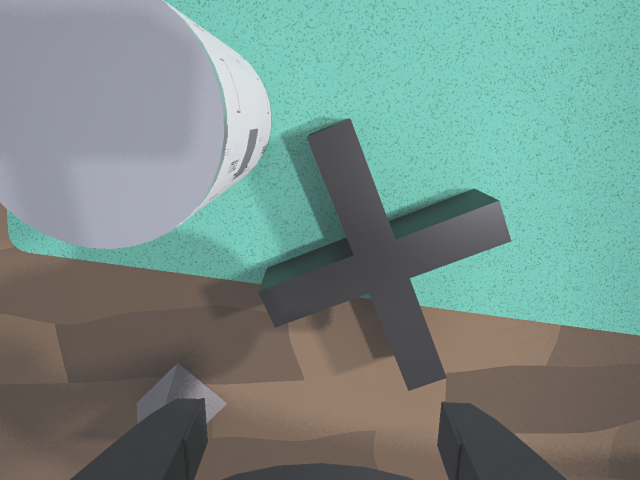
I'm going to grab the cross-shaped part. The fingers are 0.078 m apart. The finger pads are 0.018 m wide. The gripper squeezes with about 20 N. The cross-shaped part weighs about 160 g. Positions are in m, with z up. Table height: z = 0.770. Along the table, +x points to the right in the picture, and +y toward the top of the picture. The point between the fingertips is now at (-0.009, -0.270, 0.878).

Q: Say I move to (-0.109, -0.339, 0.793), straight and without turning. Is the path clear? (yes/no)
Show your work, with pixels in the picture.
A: Path of the gripper's tip: (322, 421) to (147, 421)
Height above the table: 0.108 m to 0.023 m
Nothing is in the way.
Answer: yes
